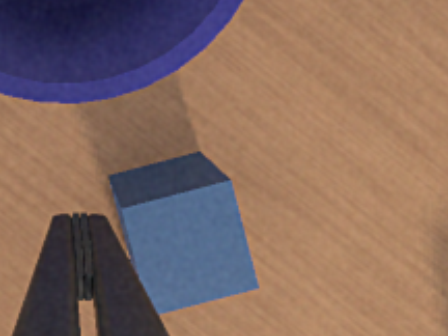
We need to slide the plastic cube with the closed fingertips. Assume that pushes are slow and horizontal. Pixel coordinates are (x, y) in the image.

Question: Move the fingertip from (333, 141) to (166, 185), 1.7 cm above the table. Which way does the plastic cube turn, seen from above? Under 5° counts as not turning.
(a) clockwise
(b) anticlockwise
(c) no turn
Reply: b
